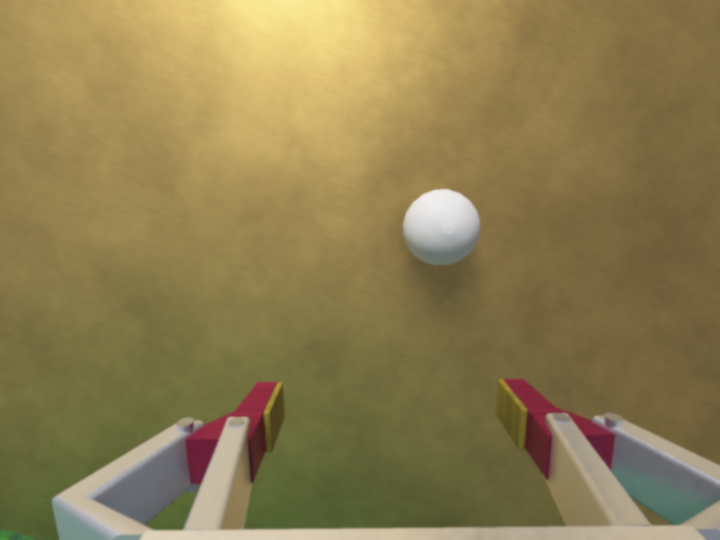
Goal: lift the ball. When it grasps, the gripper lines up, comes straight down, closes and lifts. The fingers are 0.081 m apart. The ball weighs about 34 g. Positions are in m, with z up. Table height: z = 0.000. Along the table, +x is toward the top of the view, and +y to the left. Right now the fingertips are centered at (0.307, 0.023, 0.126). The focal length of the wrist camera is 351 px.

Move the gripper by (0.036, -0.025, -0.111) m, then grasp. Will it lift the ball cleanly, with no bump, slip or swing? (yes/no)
no

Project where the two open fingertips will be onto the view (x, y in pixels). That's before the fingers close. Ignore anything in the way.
(355, 260) and (475, 258)
